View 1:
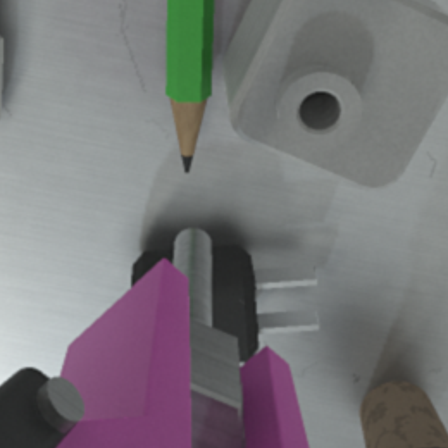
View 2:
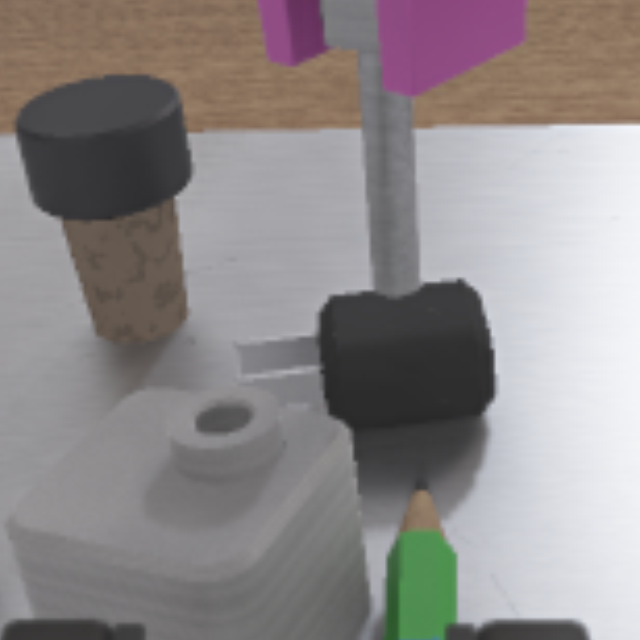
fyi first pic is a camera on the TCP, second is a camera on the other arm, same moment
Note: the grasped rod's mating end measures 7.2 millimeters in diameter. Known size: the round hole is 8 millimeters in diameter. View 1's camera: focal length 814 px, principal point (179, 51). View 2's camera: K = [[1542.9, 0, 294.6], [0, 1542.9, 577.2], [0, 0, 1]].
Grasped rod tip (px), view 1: (193, 244)
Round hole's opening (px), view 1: (320, 111)
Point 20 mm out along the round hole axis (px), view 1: (340, 155)
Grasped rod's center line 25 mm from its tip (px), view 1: (190, 317)
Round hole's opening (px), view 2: (222, 415)
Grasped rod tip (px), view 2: (396, 284)
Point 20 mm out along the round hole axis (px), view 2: (198, 284)
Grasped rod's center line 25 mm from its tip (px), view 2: (387, 122)
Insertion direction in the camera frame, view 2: [0.13, 0.78, 0.61]
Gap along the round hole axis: 0.004 m
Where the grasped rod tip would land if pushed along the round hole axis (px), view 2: (398, 307)
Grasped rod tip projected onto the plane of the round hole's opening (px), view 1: (192, 234)

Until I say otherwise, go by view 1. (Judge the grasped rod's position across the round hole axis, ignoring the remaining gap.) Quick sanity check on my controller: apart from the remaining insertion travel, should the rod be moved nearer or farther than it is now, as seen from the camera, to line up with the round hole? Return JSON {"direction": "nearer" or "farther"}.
{"direction": "nearer"}

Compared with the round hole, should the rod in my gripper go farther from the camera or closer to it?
It should go closer to the camera.

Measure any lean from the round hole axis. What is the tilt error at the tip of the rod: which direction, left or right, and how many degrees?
Right, 2°

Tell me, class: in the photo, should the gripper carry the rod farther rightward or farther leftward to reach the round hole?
It should carry it farther rightward.

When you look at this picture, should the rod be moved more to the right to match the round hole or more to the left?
right
